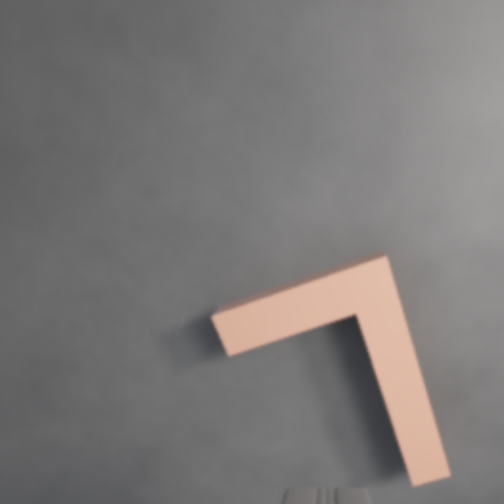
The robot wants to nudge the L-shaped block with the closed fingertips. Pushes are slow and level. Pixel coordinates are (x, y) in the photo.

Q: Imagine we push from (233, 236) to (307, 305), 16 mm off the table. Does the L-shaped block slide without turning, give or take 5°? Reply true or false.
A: true
